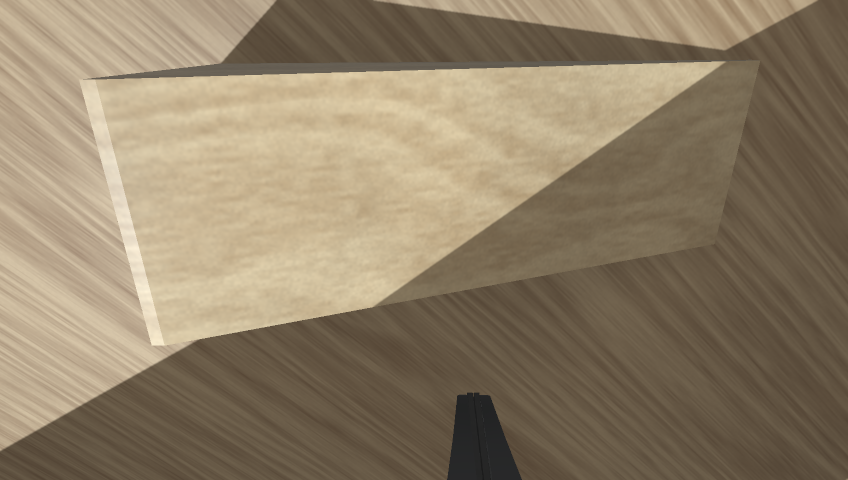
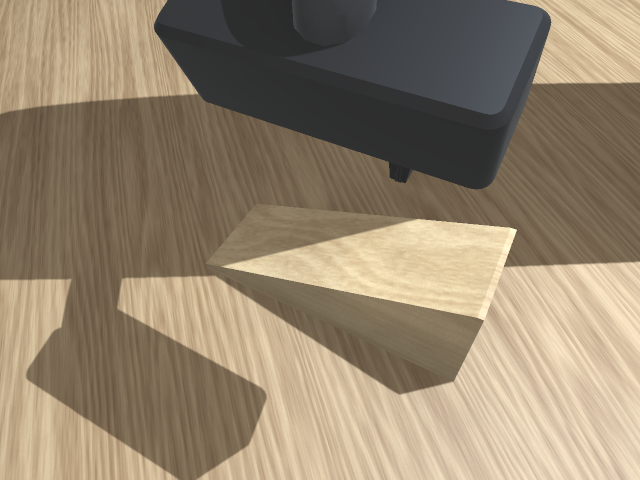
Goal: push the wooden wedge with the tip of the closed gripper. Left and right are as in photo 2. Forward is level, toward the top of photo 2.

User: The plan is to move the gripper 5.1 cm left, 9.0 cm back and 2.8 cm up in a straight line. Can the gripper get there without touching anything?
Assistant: No.
